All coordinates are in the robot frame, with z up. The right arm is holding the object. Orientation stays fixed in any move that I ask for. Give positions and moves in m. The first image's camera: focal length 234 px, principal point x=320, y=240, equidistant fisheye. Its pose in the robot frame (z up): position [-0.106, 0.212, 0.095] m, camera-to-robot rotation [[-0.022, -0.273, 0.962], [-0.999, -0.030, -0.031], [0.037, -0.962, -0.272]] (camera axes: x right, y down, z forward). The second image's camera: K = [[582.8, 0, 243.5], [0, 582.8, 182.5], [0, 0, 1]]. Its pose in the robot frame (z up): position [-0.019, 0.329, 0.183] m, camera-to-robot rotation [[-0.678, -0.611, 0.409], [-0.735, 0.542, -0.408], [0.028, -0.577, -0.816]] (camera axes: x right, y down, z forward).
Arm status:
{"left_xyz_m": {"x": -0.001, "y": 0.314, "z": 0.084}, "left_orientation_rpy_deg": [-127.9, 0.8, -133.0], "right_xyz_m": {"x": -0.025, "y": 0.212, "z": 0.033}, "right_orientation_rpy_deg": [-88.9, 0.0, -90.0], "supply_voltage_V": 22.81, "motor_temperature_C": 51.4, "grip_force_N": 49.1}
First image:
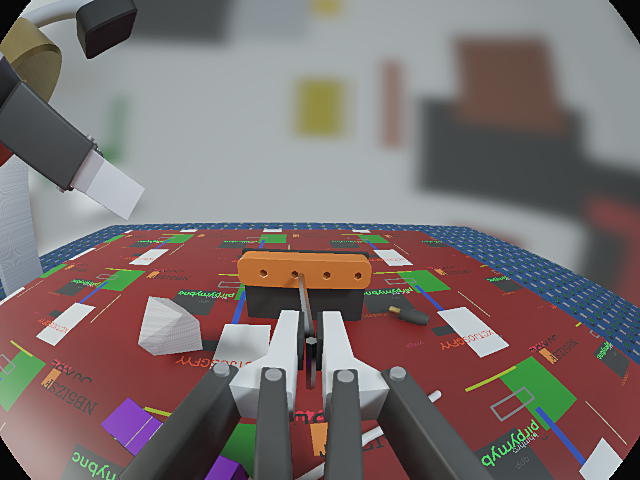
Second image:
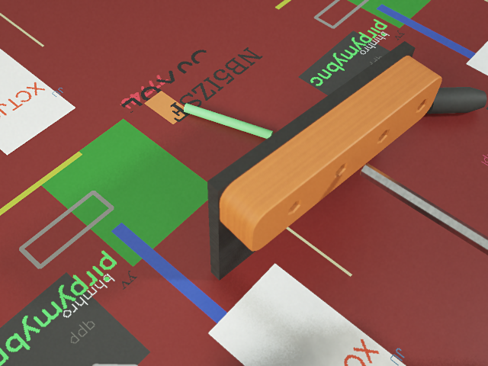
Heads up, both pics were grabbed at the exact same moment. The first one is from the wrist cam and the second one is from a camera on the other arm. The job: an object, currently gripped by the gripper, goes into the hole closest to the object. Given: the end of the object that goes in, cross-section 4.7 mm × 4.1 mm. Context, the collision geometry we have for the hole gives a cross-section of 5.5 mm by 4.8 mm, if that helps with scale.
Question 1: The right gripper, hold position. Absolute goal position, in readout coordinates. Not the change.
{"x": -0.025, "y": 0.212, "z": 0.033}
